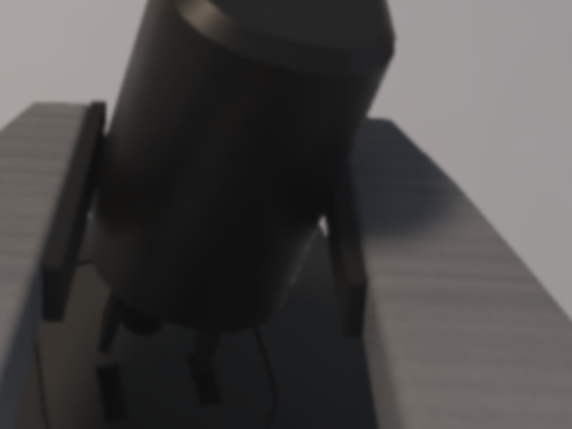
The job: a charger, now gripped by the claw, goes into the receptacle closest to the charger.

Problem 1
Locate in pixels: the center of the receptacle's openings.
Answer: (151, 350)

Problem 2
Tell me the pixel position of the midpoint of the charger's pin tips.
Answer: (155, 313)

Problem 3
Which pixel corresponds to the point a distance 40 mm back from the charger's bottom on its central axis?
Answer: (240, 80)

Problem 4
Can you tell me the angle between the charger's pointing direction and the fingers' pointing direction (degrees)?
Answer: 79°

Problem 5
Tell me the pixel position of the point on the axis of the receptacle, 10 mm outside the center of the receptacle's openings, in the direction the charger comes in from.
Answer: (156, 301)

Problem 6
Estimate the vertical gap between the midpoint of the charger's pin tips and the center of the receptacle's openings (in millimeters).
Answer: 8 mm

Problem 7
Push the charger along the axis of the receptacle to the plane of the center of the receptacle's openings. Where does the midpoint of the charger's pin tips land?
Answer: (151, 352)

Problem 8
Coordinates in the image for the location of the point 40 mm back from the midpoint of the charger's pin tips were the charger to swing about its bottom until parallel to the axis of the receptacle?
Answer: (180, 81)

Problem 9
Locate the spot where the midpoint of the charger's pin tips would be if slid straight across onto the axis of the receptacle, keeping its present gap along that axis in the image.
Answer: (155, 310)

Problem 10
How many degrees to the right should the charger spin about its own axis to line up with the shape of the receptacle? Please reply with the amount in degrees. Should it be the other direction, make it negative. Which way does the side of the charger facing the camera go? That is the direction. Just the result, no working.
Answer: 16

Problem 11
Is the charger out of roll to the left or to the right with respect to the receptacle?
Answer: Left

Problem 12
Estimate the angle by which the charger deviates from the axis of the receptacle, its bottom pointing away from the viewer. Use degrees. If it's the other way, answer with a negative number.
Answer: -3

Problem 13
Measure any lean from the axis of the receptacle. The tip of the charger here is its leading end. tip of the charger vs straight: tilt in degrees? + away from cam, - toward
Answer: -3°
